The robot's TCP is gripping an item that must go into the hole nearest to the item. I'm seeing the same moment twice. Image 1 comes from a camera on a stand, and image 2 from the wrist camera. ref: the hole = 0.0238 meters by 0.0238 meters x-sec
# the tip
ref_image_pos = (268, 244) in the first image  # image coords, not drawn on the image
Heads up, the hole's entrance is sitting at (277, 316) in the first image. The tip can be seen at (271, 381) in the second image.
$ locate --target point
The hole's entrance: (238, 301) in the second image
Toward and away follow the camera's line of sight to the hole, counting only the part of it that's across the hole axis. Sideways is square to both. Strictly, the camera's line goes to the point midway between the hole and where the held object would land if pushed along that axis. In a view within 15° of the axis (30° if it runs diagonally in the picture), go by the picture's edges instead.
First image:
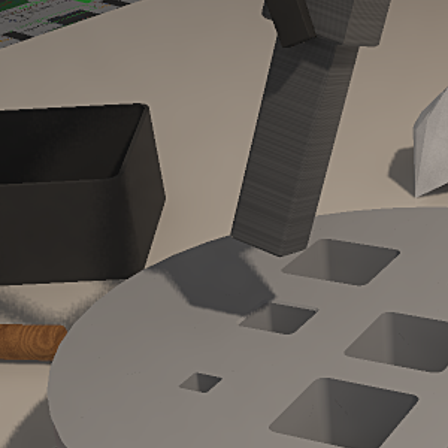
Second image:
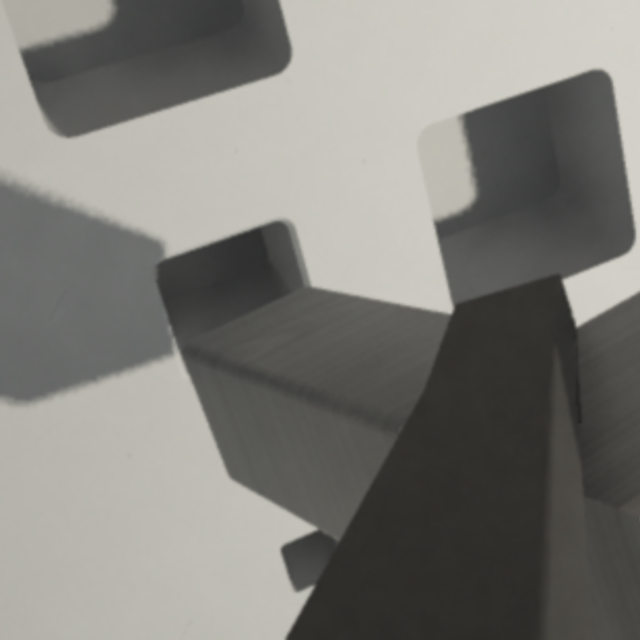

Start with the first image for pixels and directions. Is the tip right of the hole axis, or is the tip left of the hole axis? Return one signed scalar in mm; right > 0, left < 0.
-1

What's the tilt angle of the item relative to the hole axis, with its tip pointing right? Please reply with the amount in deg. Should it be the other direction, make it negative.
-18

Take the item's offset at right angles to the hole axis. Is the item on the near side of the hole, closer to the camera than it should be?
No

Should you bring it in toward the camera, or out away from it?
In toward the camera

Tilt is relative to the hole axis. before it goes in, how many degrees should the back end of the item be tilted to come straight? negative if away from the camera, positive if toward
+6°
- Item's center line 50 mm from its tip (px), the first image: (300, 115)
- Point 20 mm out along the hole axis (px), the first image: (273, 269)
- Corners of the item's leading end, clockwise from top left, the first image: (231, 237), (257, 231), (304, 250), (279, 257)
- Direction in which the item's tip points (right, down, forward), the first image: [-0.29, 0.87, 0.39]
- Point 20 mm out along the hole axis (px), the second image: (267, 352)
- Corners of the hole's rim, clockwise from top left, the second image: (151, 266), (287, 219), (319, 334), (190, 384)
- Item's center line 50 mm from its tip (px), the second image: (431, 440)
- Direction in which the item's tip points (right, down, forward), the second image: [-0.56, 0.01, 0.83]
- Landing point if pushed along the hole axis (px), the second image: (227, 302)
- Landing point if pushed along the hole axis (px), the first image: (274, 314)

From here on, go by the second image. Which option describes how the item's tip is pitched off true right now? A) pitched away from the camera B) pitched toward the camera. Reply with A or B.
A

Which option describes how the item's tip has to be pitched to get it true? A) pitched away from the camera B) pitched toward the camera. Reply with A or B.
B
